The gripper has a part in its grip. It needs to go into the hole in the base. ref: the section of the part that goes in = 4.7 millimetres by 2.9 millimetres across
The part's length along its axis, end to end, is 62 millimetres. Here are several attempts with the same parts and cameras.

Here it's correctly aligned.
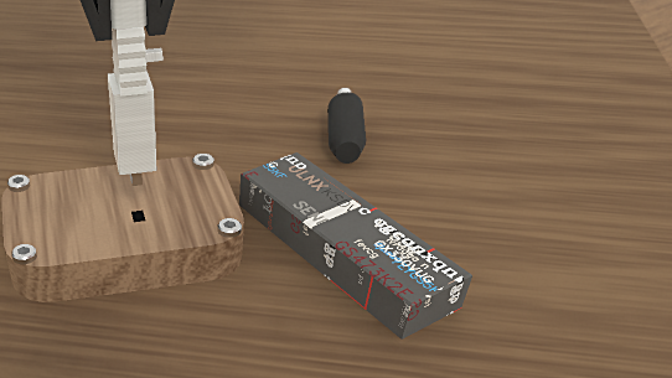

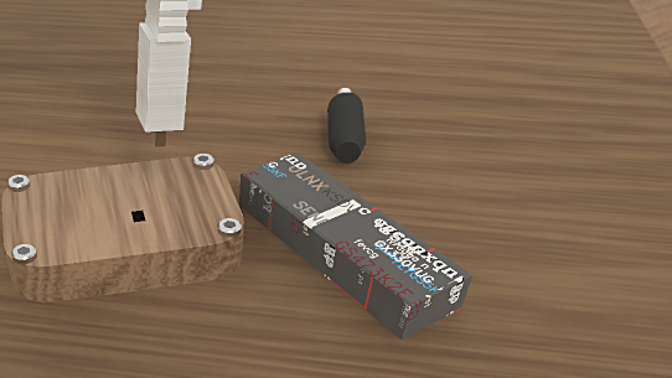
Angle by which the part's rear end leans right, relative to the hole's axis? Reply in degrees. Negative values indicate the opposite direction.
5.1
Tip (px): (158, 142)
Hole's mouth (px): (138, 216)

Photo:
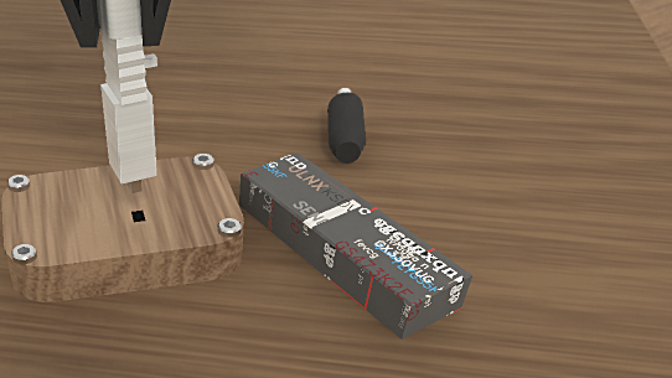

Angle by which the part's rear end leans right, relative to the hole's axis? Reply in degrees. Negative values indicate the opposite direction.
-1.0
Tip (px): (134, 188)
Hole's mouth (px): (138, 216)

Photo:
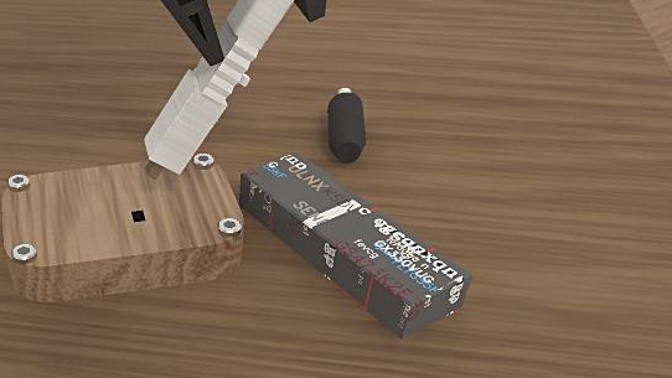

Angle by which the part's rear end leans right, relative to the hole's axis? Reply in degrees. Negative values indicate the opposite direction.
33.9
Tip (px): (150, 173)
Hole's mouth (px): (138, 216)

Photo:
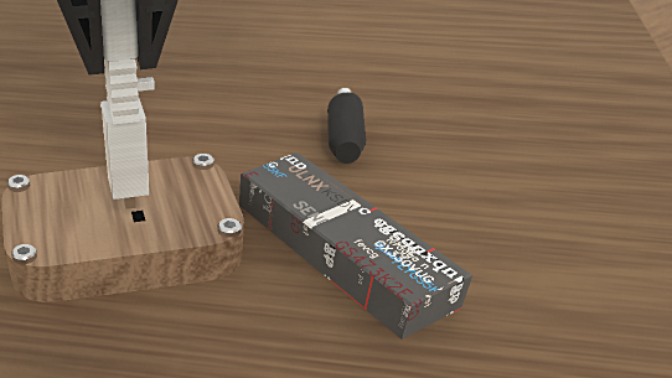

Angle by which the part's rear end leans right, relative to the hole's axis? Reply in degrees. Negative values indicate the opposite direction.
-0.1
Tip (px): (129, 204)
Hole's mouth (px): (138, 216)

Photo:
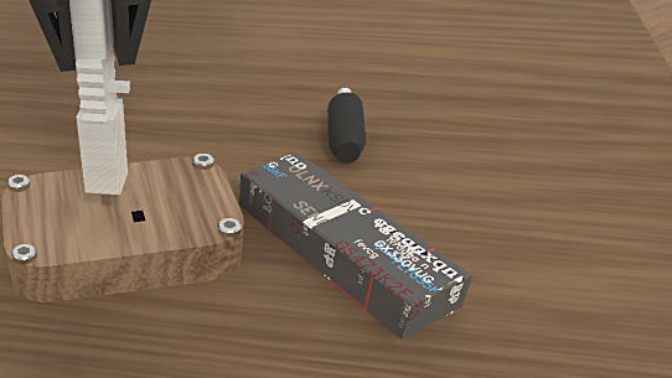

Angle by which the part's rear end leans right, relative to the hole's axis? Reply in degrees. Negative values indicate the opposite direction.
0.0
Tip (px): (108, 200)
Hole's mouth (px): (138, 216)

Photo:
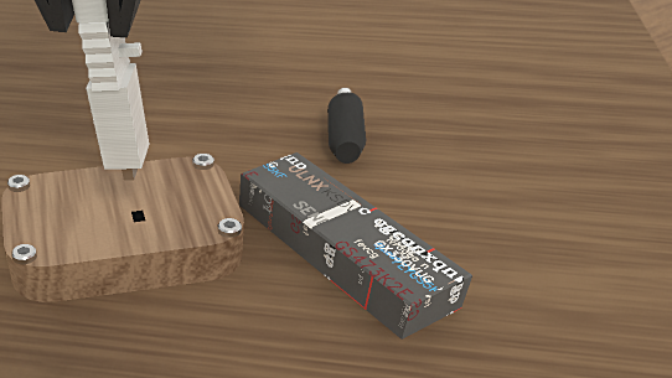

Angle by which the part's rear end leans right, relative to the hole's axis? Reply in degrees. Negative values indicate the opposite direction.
-6.2
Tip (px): (130, 175)
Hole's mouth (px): (138, 216)

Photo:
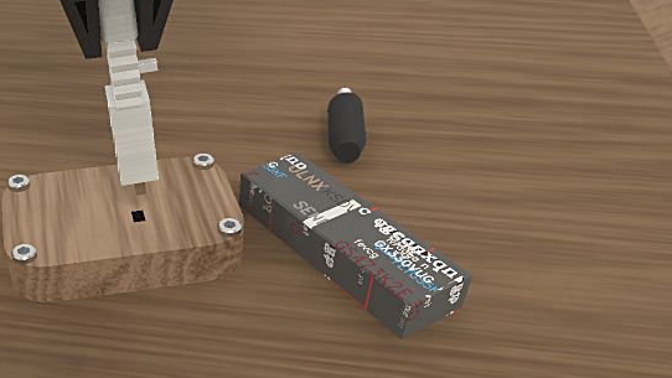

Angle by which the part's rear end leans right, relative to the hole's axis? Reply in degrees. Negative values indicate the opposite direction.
-3.9
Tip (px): (140, 190)
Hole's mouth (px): (138, 216)
